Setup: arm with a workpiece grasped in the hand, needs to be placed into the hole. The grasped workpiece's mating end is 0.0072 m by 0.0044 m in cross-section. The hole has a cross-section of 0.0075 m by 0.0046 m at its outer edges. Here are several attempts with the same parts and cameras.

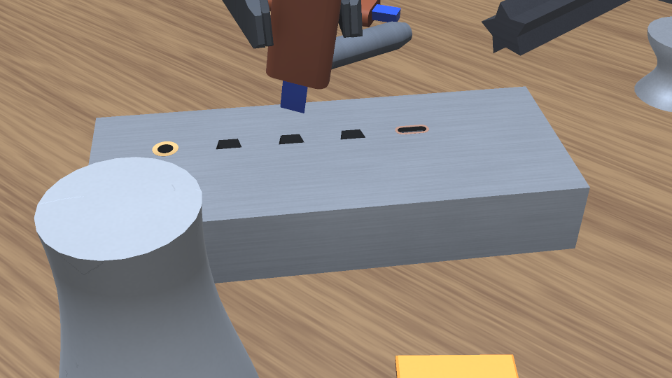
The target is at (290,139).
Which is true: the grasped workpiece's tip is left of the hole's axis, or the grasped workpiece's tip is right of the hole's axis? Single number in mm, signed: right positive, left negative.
1.3
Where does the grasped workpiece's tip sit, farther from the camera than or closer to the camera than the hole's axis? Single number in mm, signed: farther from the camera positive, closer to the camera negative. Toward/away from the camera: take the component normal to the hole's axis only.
2.5

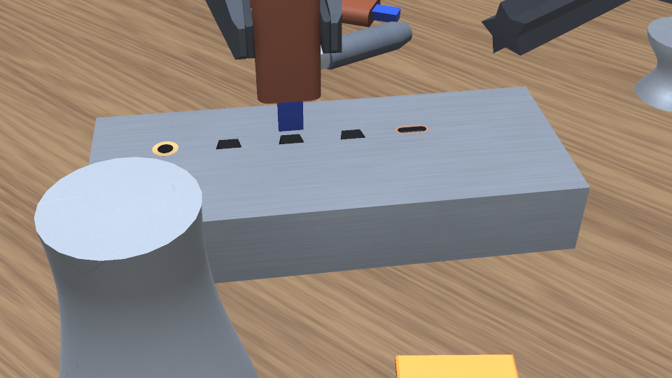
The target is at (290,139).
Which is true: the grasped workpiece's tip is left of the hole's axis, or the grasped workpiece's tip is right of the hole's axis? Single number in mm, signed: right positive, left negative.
0.0
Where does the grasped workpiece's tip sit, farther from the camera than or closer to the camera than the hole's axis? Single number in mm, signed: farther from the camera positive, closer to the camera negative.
0.0

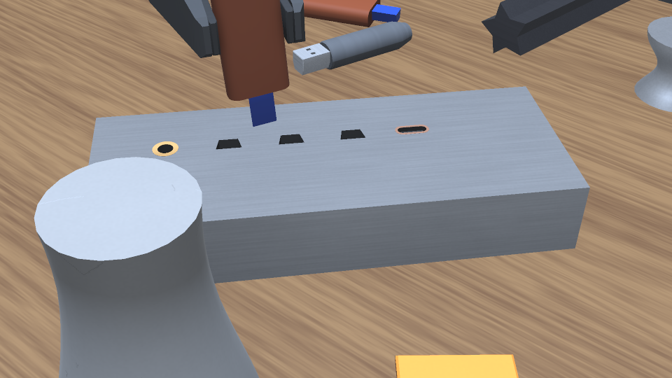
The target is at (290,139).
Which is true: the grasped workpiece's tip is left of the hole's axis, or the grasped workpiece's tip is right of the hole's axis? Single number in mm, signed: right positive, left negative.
-7.9
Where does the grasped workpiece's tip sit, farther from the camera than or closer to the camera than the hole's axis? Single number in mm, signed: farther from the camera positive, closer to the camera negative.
2.5
